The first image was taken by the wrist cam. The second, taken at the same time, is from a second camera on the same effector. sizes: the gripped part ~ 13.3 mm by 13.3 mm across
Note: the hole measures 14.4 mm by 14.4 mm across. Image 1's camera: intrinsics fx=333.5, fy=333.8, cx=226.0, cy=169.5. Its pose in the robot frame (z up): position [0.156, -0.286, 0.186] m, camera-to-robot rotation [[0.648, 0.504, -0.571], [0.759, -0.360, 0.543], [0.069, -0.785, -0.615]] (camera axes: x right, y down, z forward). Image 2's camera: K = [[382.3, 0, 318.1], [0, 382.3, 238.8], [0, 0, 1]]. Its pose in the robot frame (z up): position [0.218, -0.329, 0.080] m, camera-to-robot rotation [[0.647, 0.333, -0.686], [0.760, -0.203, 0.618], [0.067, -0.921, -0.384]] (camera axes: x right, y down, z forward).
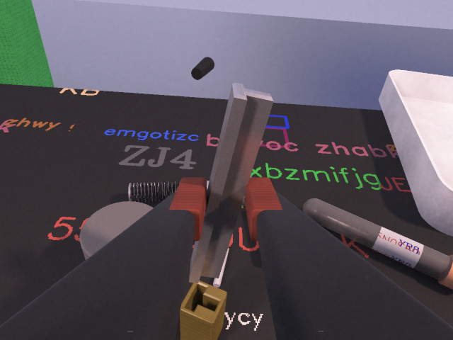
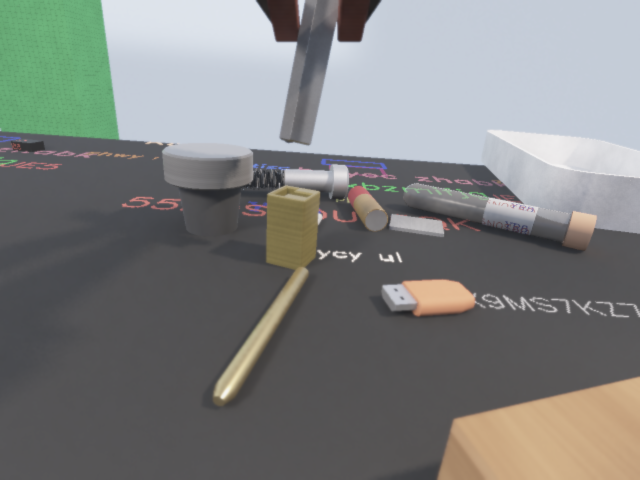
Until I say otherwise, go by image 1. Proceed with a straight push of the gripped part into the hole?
Not yet. Tilt the gripped part's top 9° left and 6° to the near side, pivoting on its lower end. Turn it 23° clockwise, as seen from its top. Shift the gripped part 1 mm right. Then push it straight in.
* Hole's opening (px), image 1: (203, 299)
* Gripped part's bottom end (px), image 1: (203, 273)
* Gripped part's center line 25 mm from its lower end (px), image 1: (214, 233)
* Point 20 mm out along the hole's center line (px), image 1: (205, 276)
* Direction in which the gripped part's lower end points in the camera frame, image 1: [-0.22, 0.83, 0.51]
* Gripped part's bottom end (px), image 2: (295, 142)
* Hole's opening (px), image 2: (294, 192)
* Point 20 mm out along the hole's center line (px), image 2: (296, 147)
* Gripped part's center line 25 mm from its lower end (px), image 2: (307, 80)
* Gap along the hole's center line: 22 mm
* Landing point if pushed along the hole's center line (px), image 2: (293, 192)
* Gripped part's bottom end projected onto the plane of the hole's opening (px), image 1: (202, 299)
